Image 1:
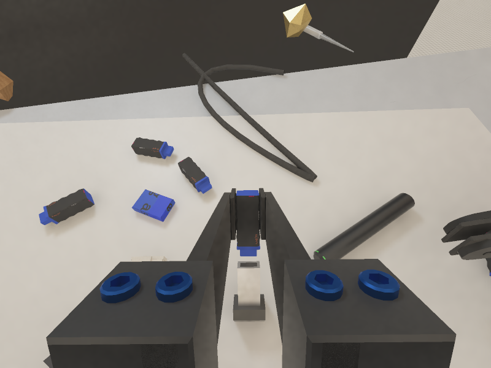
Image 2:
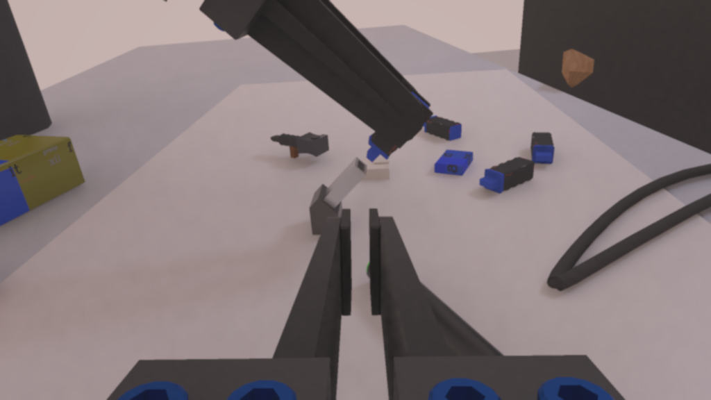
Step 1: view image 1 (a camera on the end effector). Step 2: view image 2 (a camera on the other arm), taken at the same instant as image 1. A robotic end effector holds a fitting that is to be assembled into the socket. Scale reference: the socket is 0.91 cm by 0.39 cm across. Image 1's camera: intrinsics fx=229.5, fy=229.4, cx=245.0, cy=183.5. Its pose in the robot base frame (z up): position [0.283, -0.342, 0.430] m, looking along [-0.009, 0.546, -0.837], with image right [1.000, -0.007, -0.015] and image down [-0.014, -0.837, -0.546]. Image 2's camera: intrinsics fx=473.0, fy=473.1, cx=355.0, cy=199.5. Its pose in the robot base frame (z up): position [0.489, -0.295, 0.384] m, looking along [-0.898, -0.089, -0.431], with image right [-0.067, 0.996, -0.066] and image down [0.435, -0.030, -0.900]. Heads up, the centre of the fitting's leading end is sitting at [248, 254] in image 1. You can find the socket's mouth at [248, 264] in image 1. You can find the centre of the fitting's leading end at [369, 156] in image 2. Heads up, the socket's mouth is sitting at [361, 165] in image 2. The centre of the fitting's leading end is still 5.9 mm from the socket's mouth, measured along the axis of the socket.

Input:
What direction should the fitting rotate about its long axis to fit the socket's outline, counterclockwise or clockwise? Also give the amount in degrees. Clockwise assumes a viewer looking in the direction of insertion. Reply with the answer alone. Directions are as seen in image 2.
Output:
0°

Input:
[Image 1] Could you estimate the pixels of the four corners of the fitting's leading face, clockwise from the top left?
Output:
[240, 253], [256, 252], [256, 256], [240, 256]

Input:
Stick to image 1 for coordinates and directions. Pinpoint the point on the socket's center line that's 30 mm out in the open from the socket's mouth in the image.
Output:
[247, 211]

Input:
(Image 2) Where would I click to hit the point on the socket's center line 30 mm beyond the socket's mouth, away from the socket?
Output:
[405, 119]

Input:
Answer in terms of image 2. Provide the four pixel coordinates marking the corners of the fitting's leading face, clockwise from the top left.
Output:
[367, 151], [372, 156], [372, 162], [366, 157]

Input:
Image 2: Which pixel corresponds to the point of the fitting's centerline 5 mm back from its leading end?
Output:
[376, 149]

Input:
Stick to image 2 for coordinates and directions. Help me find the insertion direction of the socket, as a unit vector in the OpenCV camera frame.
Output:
[-0.65, 0.67, 0.37]

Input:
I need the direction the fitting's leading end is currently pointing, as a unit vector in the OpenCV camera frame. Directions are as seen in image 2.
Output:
[-0.65, 0.67, 0.37]

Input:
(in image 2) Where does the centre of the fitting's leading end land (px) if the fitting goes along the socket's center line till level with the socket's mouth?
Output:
[361, 165]

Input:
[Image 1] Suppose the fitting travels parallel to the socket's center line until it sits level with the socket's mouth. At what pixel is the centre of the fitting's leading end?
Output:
[248, 264]
